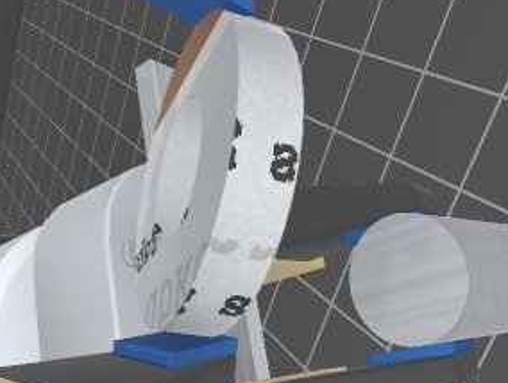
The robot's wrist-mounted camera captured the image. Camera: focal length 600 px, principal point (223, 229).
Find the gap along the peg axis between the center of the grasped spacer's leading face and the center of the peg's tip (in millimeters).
19 mm

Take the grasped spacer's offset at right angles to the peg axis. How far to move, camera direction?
16 mm toward the camera.

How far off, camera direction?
16 mm too far from the camera.

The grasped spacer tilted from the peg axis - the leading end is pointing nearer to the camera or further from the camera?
Nearer

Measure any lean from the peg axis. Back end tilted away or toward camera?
away

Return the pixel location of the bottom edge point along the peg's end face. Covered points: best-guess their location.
(399, 345)

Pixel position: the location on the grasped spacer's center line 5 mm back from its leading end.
(195, 174)

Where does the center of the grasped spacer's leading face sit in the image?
(230, 182)

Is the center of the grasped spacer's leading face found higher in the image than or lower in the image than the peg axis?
Higher

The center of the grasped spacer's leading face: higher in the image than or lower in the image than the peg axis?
Higher

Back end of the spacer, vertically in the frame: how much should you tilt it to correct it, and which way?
6.4°, down

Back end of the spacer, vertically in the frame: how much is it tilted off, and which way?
6.4°, up

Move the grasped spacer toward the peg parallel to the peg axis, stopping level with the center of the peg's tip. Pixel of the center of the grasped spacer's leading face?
(319, 194)

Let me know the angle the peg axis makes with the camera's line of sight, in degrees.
31.8 degrees

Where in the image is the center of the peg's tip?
(403, 279)

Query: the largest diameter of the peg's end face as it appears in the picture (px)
134 px

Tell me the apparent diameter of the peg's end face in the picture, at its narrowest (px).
118 px

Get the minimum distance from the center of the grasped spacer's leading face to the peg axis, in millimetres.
20 mm
